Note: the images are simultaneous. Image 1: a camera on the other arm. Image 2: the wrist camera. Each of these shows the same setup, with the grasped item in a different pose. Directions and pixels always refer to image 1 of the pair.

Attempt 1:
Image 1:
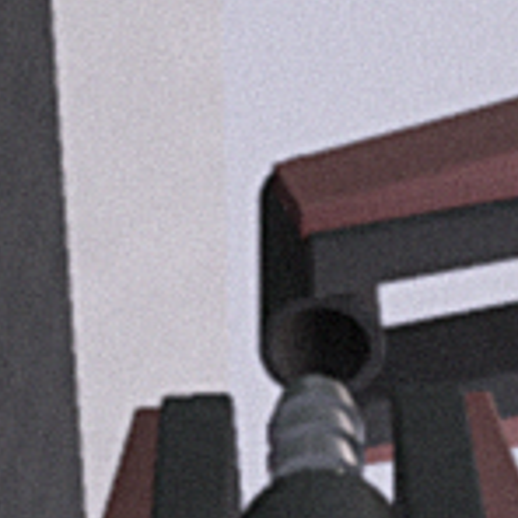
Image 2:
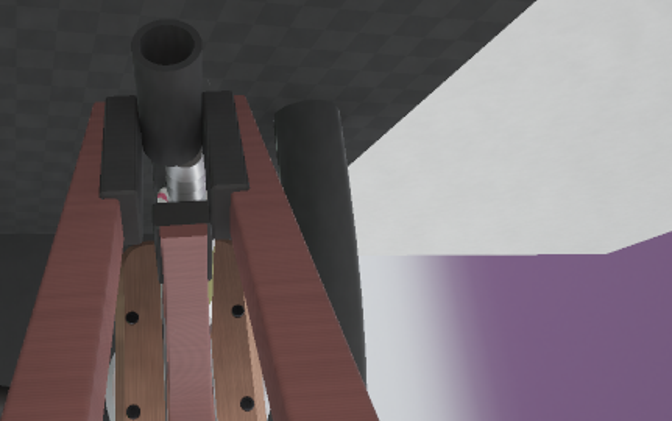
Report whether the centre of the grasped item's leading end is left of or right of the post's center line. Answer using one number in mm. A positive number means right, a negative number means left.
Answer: 1.0

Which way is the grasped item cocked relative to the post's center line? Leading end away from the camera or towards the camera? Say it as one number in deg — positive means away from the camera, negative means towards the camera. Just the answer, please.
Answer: 0.0

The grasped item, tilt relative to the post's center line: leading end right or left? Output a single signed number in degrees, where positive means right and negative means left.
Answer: 0.0

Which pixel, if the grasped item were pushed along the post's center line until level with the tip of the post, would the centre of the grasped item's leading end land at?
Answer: (323, 383)

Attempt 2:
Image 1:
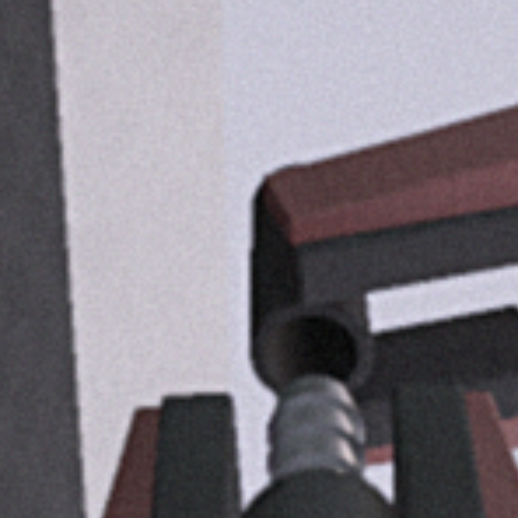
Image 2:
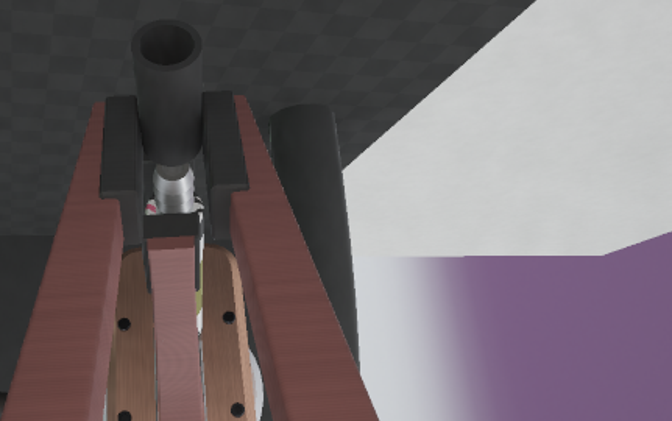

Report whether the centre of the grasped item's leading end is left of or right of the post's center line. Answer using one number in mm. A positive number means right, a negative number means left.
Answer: 0.0

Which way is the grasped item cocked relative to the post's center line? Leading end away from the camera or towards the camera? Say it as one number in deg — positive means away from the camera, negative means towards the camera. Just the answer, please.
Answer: 0.2

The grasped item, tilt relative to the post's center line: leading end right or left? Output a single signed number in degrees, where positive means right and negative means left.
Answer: 0.0

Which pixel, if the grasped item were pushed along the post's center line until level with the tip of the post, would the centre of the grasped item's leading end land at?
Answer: (313, 408)

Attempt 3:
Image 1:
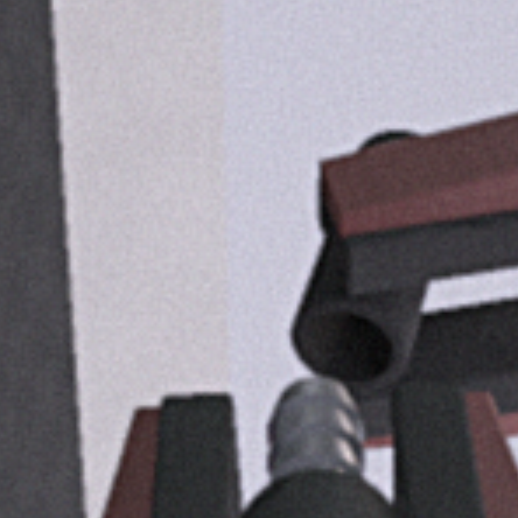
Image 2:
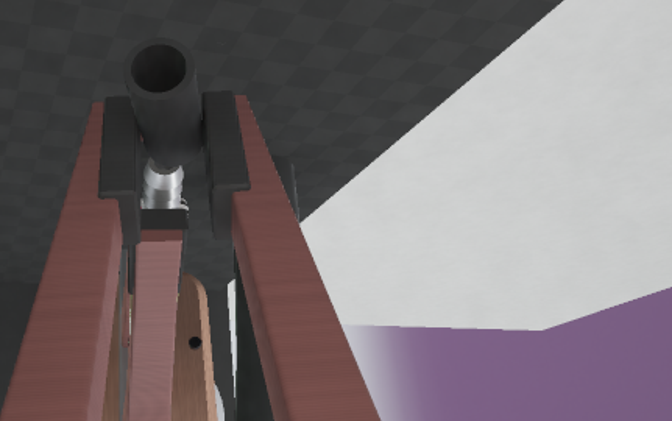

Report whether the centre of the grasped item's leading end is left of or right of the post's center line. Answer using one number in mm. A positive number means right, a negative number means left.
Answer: 3.7

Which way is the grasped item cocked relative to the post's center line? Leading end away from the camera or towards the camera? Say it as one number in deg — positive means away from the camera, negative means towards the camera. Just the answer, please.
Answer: 9.1

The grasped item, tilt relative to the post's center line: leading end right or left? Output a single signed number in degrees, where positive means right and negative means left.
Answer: -15.5

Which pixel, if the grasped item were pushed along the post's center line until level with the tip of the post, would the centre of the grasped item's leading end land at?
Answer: (353, 416)

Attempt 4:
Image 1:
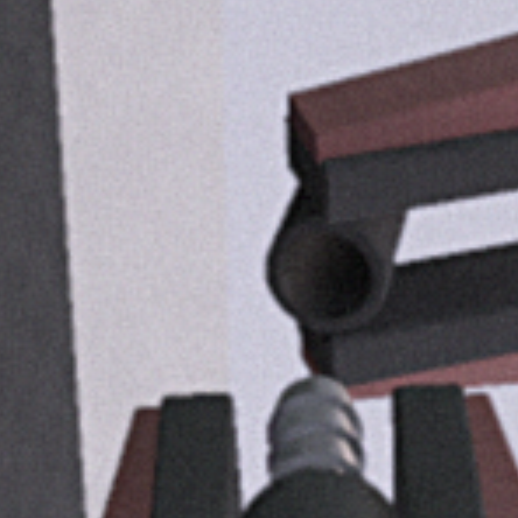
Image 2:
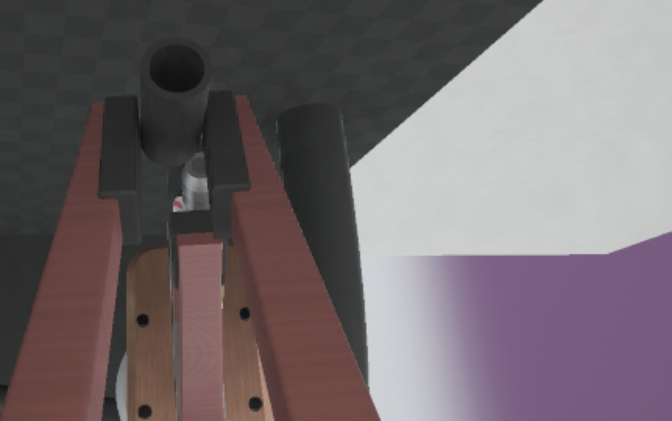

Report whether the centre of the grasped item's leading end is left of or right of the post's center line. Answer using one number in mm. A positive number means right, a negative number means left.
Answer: 1.8

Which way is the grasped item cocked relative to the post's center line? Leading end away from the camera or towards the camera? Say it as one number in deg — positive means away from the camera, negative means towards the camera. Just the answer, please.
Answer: -4.0

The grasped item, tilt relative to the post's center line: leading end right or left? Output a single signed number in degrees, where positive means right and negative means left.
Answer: -11.0

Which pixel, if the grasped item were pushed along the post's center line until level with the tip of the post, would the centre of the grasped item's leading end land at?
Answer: (329, 347)

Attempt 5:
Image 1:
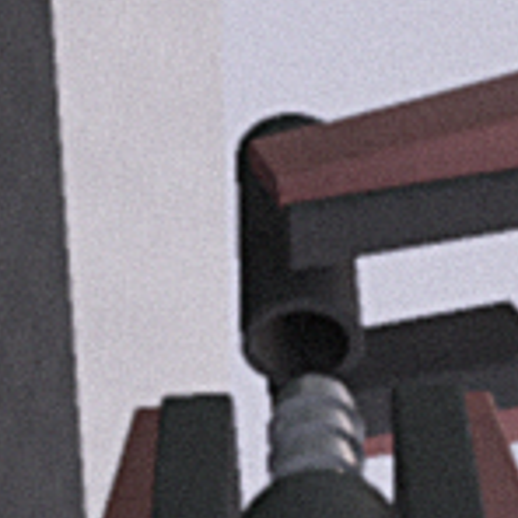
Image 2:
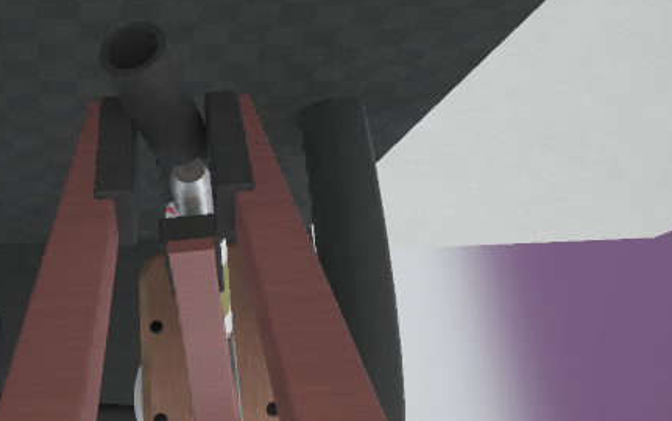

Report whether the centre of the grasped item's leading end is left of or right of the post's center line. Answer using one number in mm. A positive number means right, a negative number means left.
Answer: -0.8

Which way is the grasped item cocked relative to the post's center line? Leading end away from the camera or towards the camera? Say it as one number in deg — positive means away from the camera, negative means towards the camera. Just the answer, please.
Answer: 11.6

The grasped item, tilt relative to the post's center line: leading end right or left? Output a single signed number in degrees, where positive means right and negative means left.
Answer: 0.7

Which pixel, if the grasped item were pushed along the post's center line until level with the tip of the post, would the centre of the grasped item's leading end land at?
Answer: (304, 398)

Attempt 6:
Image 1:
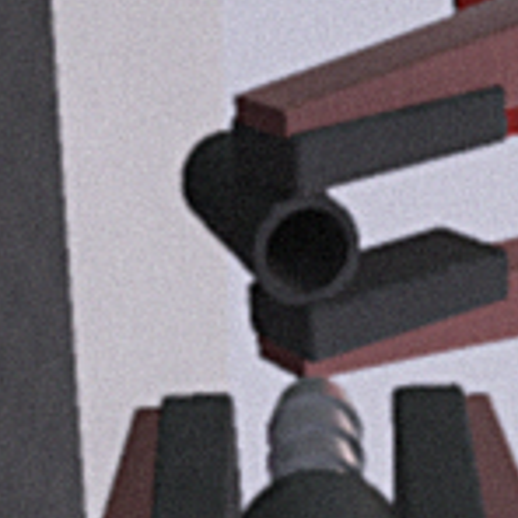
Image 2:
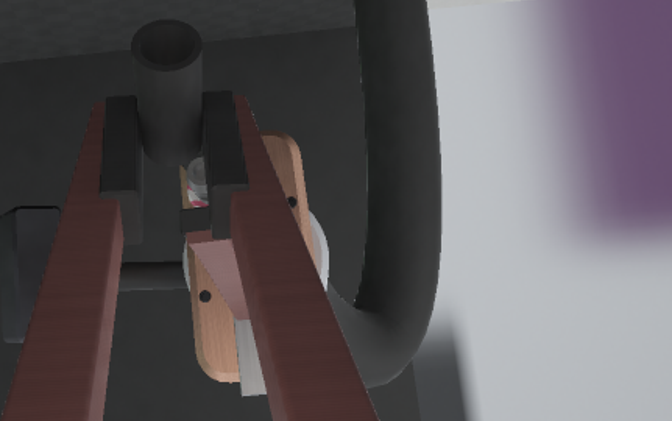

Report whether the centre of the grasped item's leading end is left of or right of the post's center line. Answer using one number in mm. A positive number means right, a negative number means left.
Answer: 0.1

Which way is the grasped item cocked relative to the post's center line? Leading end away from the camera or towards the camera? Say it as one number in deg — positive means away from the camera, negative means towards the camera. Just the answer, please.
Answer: -11.0

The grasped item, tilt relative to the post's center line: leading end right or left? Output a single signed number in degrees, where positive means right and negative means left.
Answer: 18.1

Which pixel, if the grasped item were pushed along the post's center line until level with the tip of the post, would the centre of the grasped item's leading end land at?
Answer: (314, 389)
